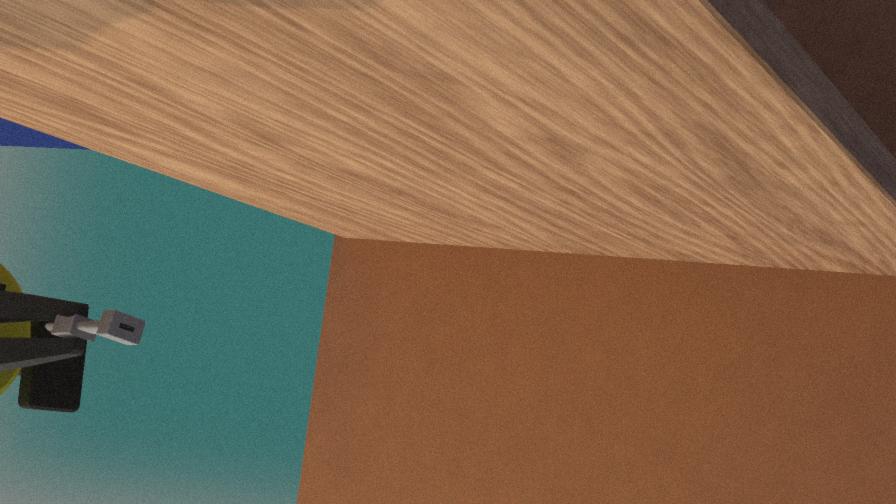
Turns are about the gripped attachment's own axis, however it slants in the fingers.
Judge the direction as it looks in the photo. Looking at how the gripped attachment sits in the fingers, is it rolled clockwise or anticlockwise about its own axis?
Clockwise
